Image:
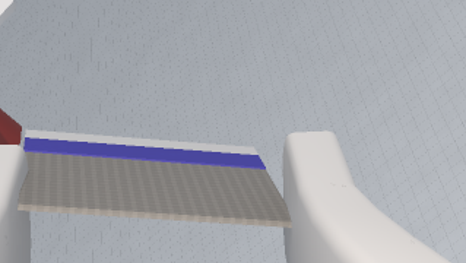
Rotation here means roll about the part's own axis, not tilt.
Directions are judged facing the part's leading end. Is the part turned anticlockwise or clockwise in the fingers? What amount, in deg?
8.3 deg anticlockwise
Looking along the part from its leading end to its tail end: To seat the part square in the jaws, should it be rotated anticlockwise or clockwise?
clockwise
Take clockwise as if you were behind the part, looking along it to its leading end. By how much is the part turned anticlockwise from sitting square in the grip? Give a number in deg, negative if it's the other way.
-8.3
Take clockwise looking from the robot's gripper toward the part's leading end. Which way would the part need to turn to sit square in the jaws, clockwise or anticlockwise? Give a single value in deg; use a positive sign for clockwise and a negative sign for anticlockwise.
-8.3
